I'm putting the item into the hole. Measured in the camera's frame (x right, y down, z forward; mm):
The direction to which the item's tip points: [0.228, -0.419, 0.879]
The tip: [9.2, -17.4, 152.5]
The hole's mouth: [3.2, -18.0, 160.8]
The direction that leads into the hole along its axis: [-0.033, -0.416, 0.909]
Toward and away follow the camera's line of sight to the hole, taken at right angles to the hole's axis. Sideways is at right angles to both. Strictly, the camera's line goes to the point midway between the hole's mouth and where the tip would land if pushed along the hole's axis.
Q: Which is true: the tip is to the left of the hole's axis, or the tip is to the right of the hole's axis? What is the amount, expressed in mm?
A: right, 6.3 mm

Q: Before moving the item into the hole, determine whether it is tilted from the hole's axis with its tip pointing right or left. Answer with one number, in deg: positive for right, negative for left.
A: 15

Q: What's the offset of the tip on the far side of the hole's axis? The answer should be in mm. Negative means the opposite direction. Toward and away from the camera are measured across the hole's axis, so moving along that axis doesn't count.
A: -1.5
